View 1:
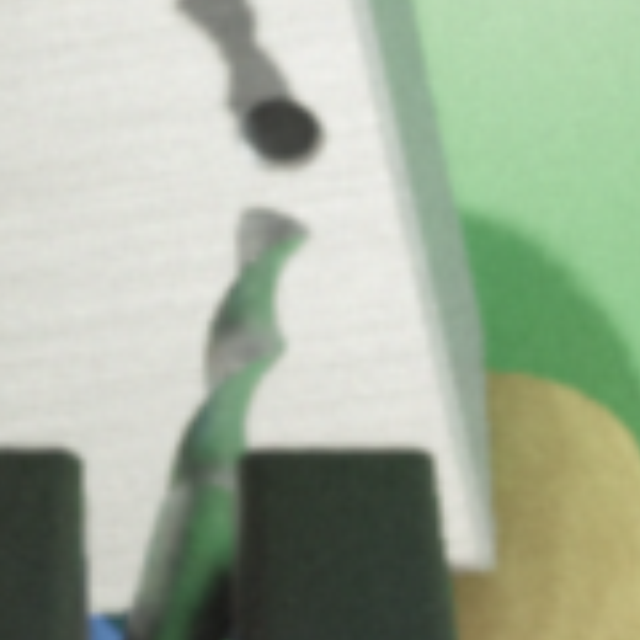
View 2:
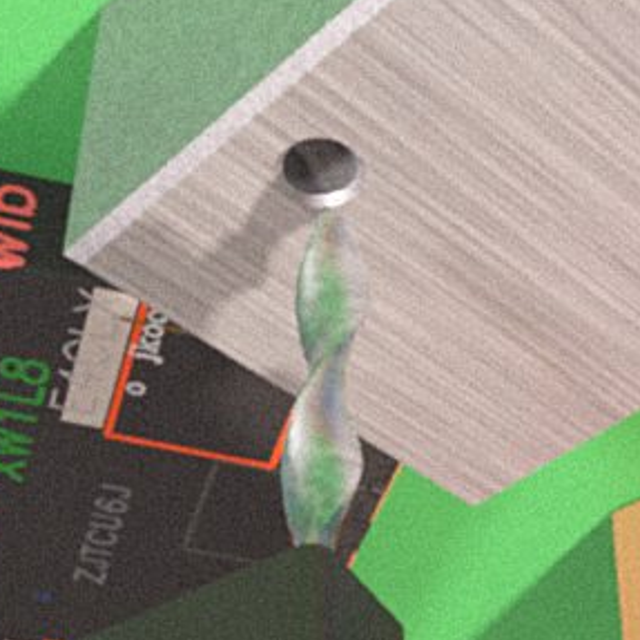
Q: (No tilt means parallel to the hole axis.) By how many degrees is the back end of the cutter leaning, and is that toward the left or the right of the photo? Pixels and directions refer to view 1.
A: 6°, toward the left.

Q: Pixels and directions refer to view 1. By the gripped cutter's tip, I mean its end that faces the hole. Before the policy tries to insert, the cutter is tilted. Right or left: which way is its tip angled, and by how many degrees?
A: Right, 6 degrees

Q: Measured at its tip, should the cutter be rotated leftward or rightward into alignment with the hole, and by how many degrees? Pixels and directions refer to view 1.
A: Leftward, 6°

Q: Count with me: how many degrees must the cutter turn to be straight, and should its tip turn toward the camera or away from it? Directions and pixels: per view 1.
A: 6 degrees, toward the camera.

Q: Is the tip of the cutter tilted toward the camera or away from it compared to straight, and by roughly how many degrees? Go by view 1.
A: Away from the camera, 6°

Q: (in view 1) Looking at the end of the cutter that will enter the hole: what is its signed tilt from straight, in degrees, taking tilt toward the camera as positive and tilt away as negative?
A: -6°

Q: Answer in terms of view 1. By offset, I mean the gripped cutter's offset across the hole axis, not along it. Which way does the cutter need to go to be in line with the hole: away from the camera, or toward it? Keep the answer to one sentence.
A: It needs to go toward the camera.

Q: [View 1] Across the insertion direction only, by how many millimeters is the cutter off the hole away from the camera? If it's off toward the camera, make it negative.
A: +2.3 mm
